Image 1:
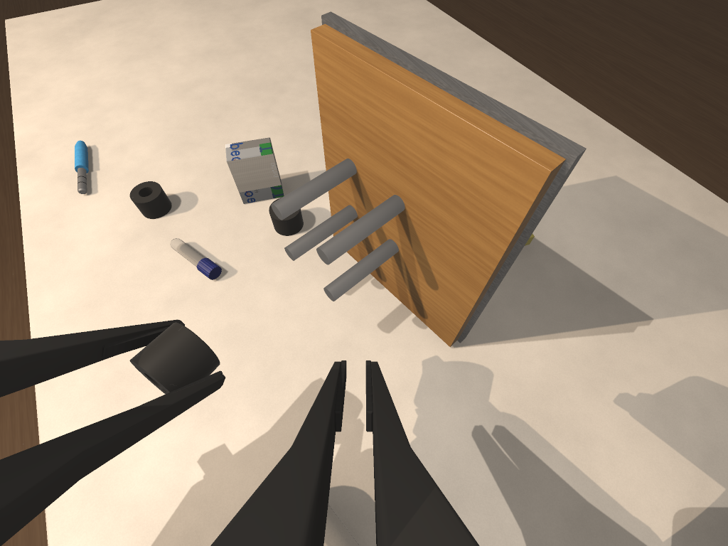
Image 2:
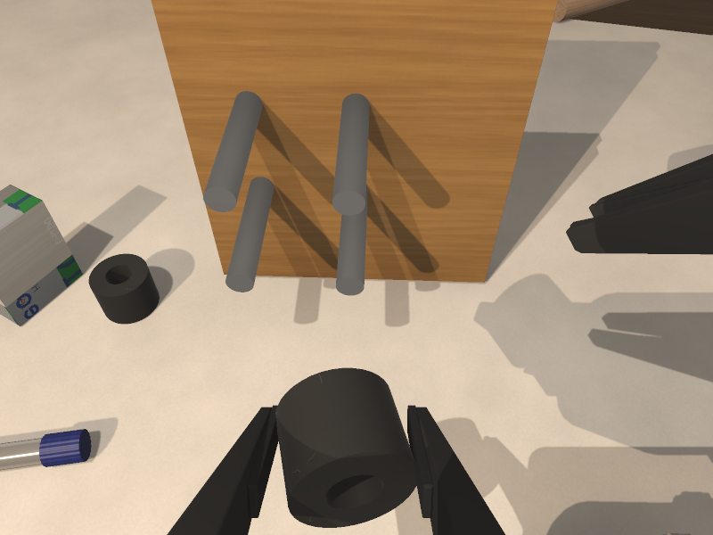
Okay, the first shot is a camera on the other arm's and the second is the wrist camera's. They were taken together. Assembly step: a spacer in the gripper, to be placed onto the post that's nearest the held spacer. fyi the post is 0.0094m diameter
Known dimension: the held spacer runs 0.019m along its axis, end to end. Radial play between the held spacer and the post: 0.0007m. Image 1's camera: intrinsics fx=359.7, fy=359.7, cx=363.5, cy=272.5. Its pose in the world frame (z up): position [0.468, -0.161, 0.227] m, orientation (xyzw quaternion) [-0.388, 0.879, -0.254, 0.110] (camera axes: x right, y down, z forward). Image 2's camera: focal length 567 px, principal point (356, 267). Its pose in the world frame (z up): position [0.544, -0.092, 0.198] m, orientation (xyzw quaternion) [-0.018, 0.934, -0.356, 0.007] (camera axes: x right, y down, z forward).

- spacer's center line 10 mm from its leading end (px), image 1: (176, 363)
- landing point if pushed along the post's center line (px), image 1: (322, 255)
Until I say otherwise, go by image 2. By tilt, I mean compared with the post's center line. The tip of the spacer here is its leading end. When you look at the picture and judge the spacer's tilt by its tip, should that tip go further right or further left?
The tip should go further right.
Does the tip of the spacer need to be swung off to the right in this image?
Yes.
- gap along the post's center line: 64 mm
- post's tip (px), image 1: (322, 256)
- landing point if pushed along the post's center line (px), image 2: (348, 200)
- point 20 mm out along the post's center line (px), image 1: (287, 281)
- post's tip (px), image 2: (348, 203)
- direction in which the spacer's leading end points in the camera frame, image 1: [0.53, -0.62, 0.58]
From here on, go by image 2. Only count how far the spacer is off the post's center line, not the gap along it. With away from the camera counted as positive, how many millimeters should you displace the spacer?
1 mm
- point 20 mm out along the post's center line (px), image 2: (345, 255)
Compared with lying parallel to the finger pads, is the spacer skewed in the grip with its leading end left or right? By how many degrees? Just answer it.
13 degrees left
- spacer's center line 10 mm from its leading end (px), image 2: (344, 448)
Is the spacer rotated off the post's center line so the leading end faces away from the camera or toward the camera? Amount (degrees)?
10 degrees away
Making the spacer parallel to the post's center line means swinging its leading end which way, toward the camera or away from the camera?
toward
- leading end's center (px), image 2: (334, 407)
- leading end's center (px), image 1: (197, 344)
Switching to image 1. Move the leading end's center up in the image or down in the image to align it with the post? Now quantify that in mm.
0 mm
